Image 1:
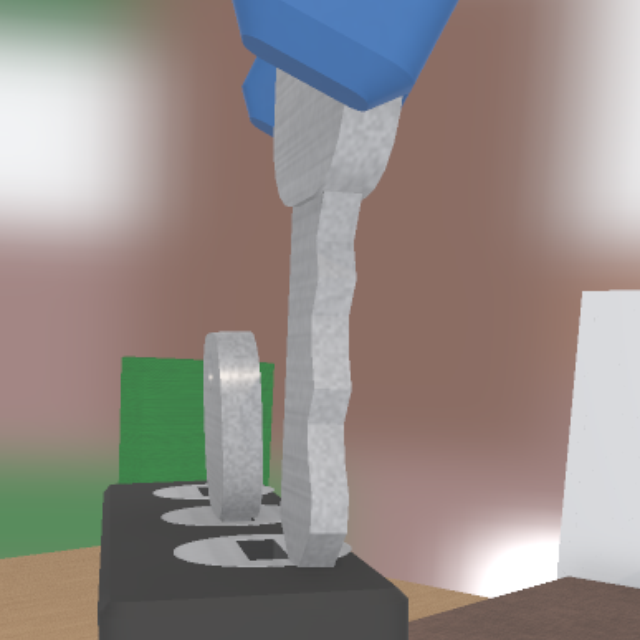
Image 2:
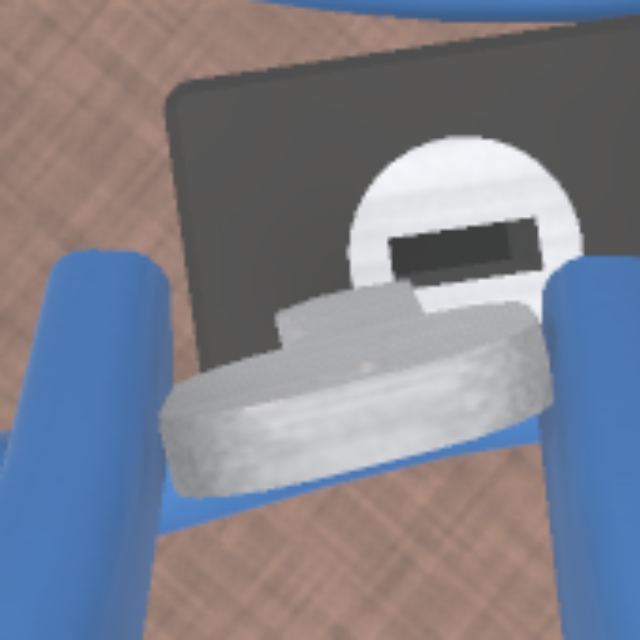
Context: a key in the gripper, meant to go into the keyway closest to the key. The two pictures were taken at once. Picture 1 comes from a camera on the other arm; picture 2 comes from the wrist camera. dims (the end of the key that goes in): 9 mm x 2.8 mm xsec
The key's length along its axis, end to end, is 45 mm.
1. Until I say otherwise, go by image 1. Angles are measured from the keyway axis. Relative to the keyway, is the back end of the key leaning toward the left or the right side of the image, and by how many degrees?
Toward the right side, 3 degrees

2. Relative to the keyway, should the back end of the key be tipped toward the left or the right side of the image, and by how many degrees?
Toward the left side, 3 degrees

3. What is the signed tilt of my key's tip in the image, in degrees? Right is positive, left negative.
-3°

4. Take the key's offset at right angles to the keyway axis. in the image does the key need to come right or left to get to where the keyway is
left

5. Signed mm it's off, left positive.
-3.9 mm

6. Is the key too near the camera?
Yes

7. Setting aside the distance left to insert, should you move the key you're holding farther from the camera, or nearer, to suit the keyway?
Farther

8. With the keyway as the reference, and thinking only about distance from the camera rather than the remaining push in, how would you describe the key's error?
Closer to the camera than the target
